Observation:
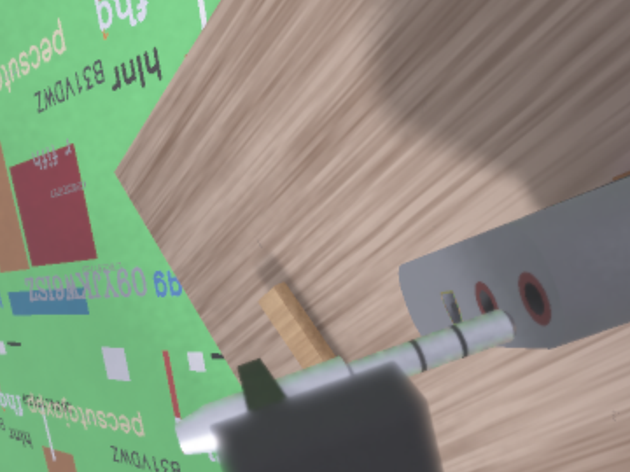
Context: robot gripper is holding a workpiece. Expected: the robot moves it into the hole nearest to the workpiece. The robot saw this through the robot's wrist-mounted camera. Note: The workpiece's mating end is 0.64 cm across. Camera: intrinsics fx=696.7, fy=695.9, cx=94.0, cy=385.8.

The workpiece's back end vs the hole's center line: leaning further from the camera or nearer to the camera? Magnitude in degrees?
0°
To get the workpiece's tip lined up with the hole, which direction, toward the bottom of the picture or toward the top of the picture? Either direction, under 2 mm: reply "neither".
Up
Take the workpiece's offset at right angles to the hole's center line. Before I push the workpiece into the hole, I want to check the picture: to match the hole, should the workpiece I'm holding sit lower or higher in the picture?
higher
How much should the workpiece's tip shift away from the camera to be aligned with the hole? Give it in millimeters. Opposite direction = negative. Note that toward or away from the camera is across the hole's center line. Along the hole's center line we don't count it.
4.1
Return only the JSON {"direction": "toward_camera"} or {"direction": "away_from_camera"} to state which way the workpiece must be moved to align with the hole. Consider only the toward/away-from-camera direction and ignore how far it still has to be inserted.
{"direction": "away_from_camera"}
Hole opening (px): (534, 298)
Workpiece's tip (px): (509, 323)
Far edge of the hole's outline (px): (527, 301)
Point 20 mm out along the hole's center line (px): (426, 337)
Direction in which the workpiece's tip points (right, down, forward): [0.92, -0.35, -0.19]
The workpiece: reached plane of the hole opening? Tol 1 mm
No
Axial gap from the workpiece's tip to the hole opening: 7.0 mm
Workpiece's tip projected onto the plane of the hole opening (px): (549, 309)
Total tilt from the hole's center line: 0°
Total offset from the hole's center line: 4.9 mm
